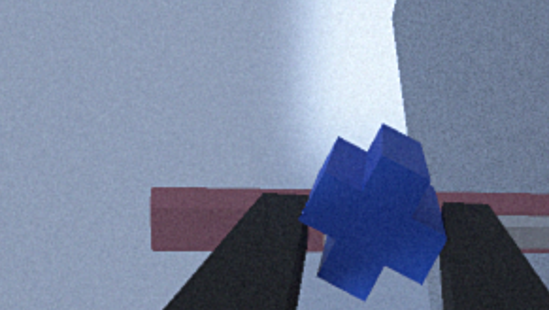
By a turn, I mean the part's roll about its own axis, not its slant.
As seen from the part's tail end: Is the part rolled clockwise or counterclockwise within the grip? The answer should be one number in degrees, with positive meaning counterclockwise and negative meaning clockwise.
-25.3
